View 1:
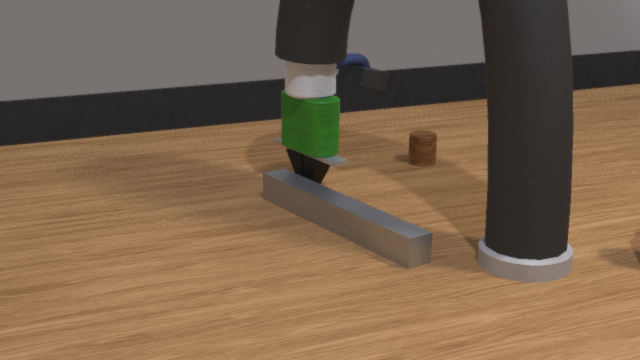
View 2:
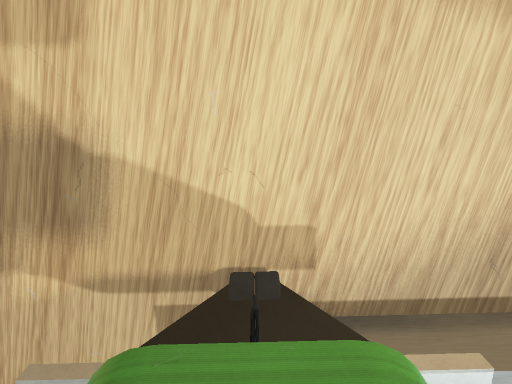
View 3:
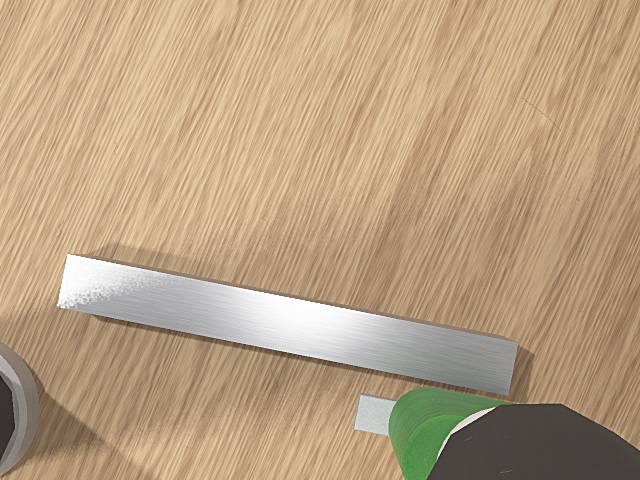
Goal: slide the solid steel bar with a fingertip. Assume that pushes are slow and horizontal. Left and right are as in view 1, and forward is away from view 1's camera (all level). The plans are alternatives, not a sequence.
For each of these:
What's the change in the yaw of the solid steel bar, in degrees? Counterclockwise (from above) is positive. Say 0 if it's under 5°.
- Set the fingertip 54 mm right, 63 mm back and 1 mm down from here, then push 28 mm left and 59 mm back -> 0
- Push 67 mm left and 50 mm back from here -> 28
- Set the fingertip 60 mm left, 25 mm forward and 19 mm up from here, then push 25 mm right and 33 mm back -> 0
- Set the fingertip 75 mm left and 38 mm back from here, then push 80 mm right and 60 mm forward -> -26
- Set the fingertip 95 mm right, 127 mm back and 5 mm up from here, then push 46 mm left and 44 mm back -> -23
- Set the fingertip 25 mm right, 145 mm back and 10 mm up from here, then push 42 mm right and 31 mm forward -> 18
